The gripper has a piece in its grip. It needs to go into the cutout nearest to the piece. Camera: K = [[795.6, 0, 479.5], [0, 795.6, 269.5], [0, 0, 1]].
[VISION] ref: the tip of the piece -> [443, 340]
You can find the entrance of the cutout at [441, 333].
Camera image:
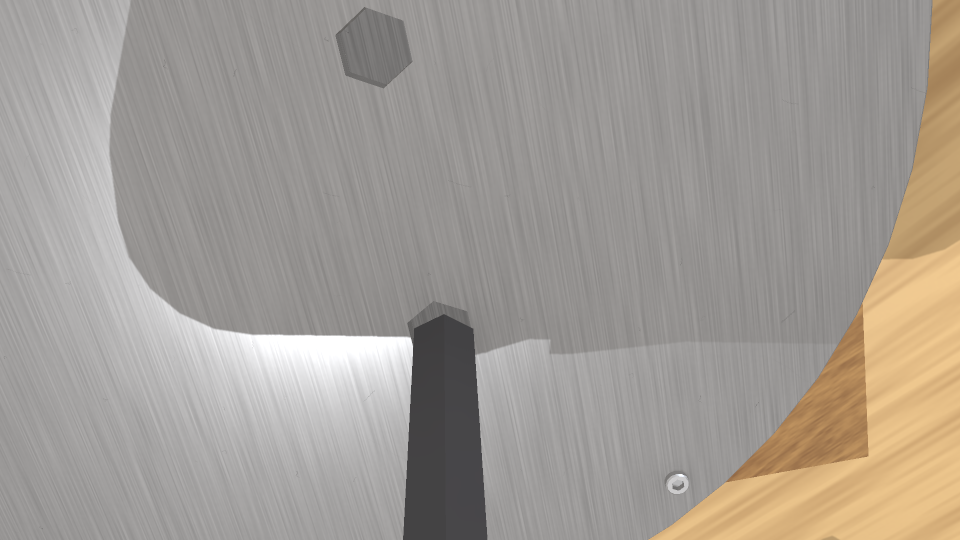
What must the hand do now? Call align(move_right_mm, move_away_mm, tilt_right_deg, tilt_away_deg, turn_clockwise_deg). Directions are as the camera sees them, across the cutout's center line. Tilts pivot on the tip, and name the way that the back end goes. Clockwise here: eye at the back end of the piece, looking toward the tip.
align(-0.5, -0.5, -2, -9, -13)
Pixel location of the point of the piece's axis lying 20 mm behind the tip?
[444, 412]
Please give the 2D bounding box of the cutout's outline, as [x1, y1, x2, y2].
[408, 302, 473, 363]
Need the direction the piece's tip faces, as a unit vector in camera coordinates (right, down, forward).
[-0.04, -0.48, 0.88]
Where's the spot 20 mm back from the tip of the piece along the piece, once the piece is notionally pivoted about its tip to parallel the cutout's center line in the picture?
[441, 395]
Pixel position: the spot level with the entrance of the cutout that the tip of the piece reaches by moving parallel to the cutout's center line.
[443, 336]
